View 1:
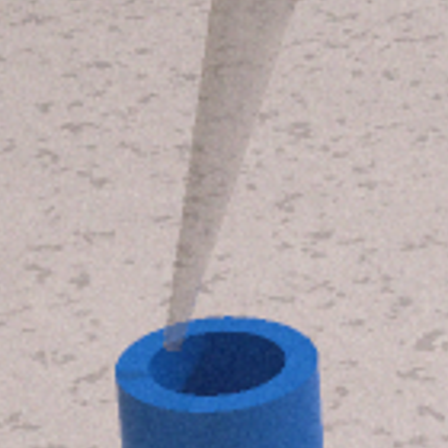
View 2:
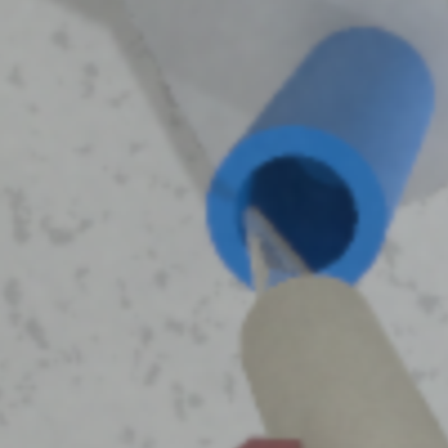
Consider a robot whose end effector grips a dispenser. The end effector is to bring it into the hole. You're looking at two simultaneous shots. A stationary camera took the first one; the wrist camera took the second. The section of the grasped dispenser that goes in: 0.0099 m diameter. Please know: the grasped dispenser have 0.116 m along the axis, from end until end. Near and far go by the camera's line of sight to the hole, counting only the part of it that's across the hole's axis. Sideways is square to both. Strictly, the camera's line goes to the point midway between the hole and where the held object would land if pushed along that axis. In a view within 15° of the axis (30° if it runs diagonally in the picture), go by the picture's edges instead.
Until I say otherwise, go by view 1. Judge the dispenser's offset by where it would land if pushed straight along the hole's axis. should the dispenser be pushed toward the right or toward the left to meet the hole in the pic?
toward the right
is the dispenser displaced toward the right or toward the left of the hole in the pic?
toward the left
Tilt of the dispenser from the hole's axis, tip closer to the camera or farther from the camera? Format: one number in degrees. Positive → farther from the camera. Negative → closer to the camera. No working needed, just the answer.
-6
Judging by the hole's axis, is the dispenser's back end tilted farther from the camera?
Yes
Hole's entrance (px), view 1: [216, 363]
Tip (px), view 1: [171, 348]
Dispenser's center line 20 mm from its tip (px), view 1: [208, 191]
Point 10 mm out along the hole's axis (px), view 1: [211, 287]
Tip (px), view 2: [251, 214]
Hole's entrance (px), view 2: [295, 215]
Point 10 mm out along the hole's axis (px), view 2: [283, 236]
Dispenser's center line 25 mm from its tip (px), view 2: [279, 276]
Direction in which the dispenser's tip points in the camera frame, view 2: [-0.25, -0.34, 0.90]
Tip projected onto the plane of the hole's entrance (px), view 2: [255, 207]
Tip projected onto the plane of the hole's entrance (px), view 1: [173, 372]
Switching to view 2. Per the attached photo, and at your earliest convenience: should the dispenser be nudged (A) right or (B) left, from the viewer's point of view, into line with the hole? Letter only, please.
A
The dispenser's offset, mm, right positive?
-5.1 mm
